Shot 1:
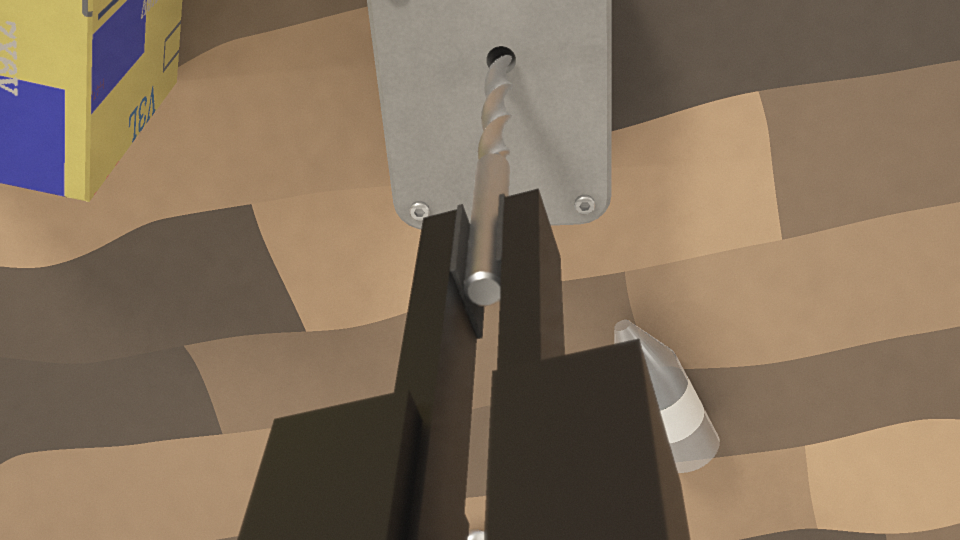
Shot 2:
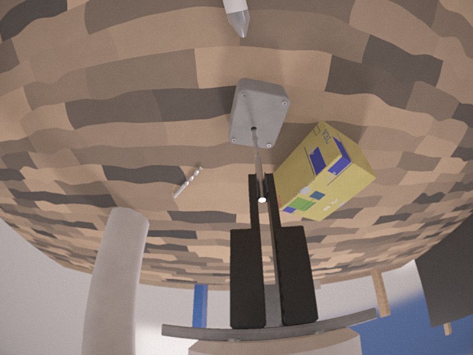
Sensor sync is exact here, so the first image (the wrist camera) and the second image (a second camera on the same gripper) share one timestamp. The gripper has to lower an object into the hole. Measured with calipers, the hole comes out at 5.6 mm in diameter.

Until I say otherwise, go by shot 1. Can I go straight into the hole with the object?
Yes. It's lined up and straight, so guide it straight in.
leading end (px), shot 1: (500, 64)
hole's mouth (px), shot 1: (501, 60)
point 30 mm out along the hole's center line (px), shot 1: (496, 128)
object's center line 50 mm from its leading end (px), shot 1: (491, 193)
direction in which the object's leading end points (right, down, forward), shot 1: [0.04, -0.55, 0.84]
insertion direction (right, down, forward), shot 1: [0.04, -0.54, 0.84]
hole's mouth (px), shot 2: (253, 129)
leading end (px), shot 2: (254, 130)
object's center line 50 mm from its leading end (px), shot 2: (259, 170)
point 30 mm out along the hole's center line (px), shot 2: (256, 151)
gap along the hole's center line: 1.8 mm
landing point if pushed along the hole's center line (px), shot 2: (254, 129)
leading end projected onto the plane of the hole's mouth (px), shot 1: (500, 60)
